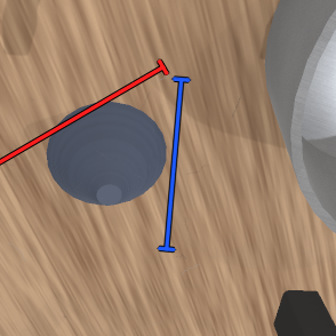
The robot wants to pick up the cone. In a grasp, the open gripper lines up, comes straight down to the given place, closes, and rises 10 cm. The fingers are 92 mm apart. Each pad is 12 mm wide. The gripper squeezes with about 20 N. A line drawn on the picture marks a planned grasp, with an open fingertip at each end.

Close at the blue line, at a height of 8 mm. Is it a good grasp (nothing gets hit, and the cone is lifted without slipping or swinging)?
No.
